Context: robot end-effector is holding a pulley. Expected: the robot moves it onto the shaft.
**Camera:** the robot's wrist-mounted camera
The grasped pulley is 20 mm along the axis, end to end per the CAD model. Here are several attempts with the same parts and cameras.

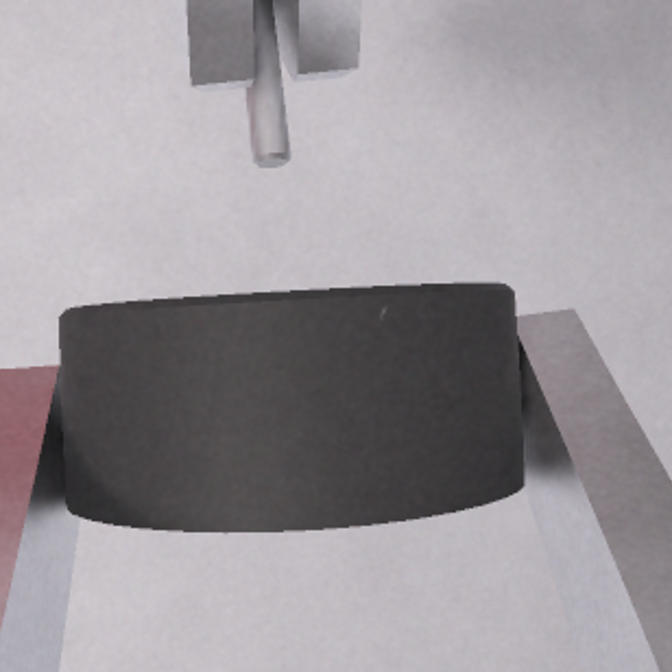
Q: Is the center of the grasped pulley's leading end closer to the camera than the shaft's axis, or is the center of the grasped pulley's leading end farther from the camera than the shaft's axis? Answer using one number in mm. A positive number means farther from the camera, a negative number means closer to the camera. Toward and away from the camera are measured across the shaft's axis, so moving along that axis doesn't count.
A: -2.8
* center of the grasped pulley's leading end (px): (286, 300)
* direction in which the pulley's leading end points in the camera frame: [-0.04, -0.98, 0.19]

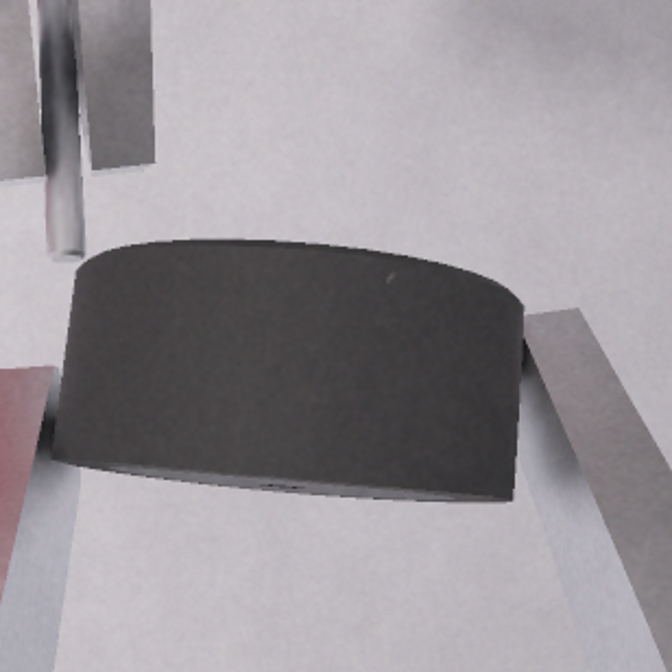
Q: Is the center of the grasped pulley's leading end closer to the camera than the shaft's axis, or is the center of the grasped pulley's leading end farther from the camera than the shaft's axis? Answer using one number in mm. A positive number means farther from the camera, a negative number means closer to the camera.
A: -3.1
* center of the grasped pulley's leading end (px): (299, 294)
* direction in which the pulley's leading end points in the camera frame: [0.11, -0.94, 0.33]

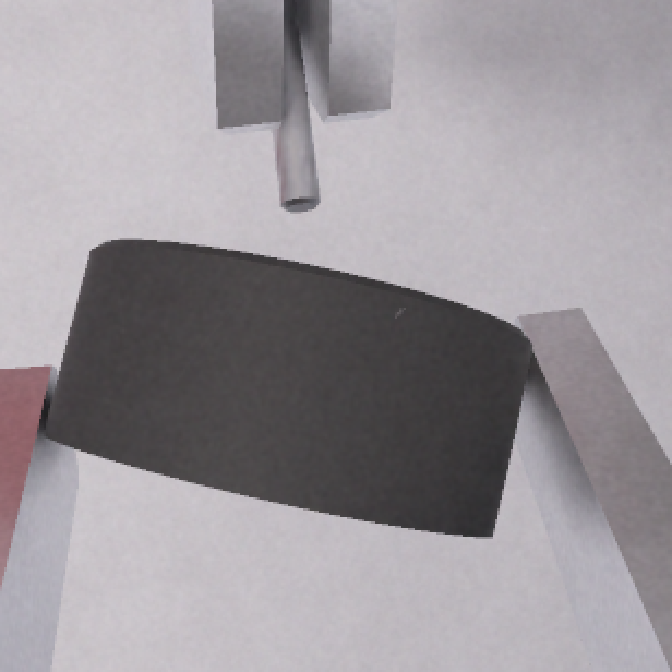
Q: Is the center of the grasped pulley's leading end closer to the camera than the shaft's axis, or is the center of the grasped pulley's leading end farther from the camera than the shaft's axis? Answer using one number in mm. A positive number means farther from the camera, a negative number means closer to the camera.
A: 0.4
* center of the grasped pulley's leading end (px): (311, 299)
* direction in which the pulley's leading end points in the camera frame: [0.23, -0.94, 0.24]

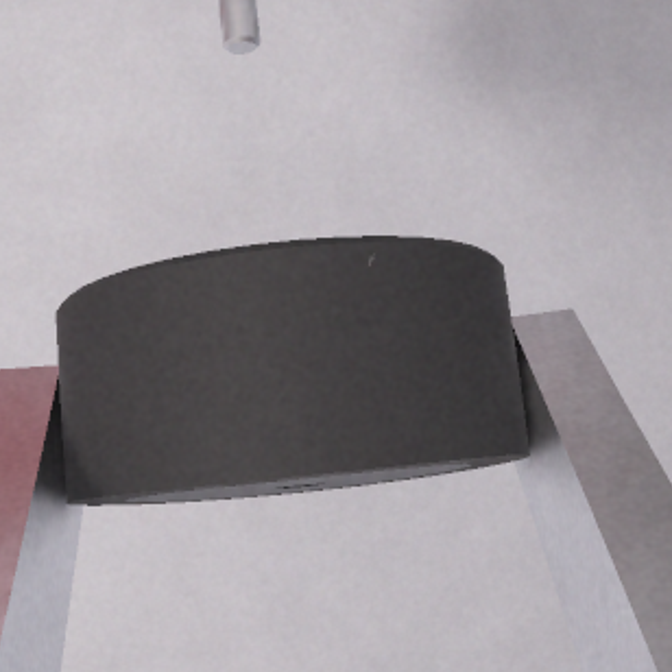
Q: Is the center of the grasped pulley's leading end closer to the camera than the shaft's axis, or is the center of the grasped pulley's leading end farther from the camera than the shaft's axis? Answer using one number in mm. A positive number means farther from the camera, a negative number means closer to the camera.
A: 0.8
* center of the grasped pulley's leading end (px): (280, 295)
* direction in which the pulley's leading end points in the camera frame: [-0.08, -0.93, 0.35]
